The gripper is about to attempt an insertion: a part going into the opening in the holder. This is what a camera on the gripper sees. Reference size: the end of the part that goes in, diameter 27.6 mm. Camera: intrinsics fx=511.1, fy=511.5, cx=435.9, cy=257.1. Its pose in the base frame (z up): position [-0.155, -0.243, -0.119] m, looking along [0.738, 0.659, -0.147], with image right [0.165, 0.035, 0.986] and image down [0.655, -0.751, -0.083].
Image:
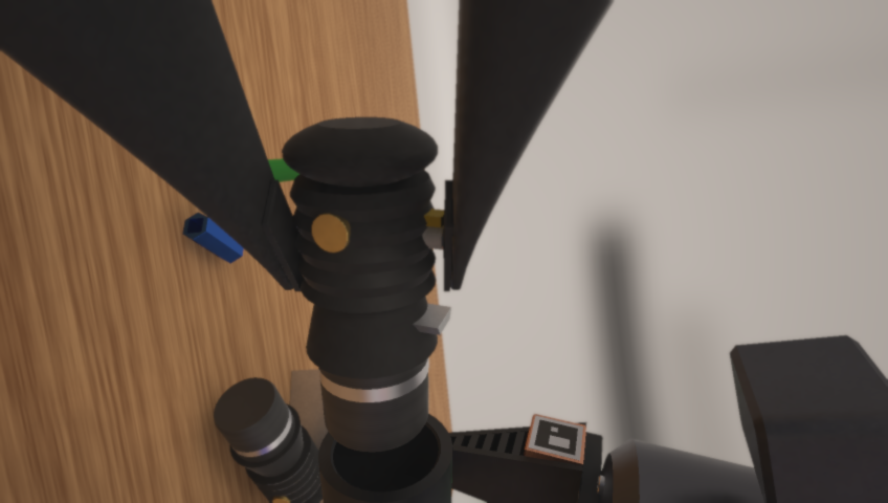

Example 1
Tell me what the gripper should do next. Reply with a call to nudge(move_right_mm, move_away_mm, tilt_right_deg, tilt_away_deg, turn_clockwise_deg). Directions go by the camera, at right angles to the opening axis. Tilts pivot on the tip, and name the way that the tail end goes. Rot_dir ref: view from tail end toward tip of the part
nudge(1.9, -0.6, 0, 0, 0)
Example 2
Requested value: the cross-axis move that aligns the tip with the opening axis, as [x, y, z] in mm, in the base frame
[0.2, -0.2, 2.0]
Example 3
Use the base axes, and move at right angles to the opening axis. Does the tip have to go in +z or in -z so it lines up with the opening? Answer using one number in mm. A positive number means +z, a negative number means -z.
2.0
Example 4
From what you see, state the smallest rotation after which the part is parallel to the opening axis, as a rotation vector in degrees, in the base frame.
[0, 0, 0]
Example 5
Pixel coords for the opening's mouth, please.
(386, 447)
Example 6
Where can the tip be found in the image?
(377, 415)
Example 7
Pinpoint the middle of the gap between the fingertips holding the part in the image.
(374, 271)
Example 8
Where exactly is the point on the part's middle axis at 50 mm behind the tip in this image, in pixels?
(366, 240)
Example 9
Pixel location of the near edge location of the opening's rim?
(388, 489)
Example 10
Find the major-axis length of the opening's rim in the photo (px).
106 px
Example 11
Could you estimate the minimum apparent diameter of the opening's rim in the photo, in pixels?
76 px
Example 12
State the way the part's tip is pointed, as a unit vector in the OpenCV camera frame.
[0.00, 0.92, 0.39]
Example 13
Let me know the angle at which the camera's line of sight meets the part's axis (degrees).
50 deg
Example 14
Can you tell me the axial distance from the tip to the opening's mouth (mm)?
10.6 mm
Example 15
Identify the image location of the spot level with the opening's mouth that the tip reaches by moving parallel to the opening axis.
(379, 446)
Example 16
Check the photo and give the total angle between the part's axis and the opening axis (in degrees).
0 deg
